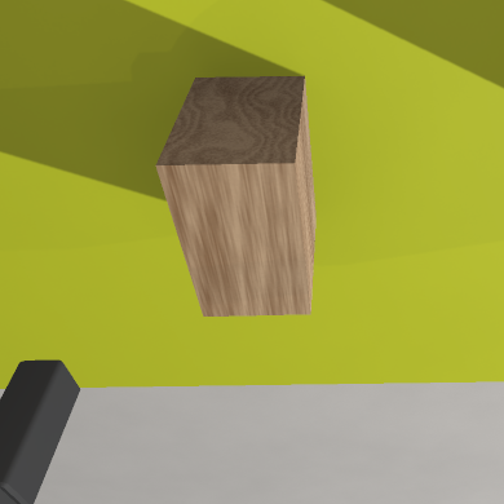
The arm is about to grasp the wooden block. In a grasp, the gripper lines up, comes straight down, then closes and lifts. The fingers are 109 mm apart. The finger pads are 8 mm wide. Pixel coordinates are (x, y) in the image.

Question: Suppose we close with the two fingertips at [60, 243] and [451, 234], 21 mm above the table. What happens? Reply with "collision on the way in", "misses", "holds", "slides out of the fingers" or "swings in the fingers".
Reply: holds
